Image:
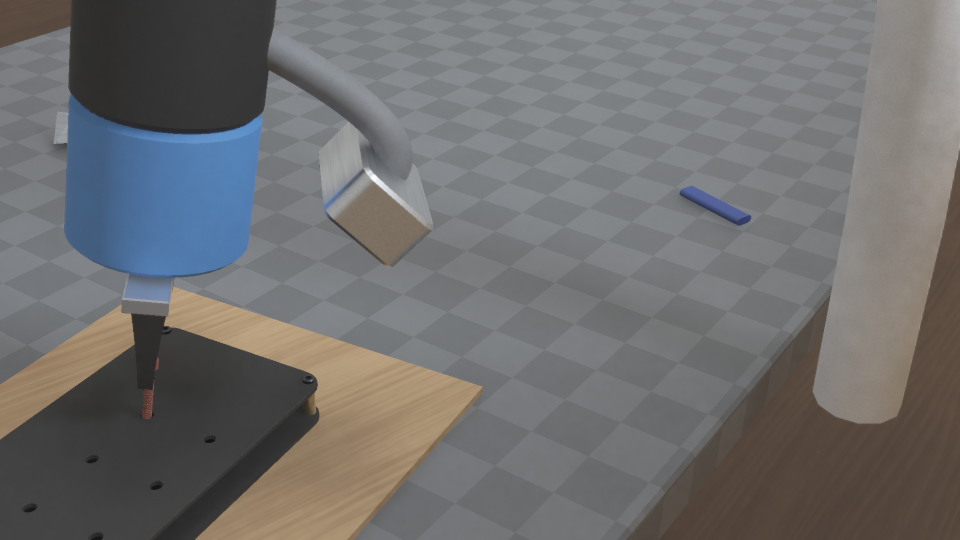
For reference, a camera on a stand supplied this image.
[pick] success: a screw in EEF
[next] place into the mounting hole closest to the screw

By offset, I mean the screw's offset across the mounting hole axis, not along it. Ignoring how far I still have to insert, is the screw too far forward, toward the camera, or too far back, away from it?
It's too far forward.

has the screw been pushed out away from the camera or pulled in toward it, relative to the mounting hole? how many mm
pulled in toward the camera, 1.6 mm

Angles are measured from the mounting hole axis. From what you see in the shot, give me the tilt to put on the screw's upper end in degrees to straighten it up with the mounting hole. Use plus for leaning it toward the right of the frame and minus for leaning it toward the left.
-10.1°

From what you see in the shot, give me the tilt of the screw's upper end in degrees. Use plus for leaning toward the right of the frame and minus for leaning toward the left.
10.1°

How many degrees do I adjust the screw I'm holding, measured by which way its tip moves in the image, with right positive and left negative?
10.1°
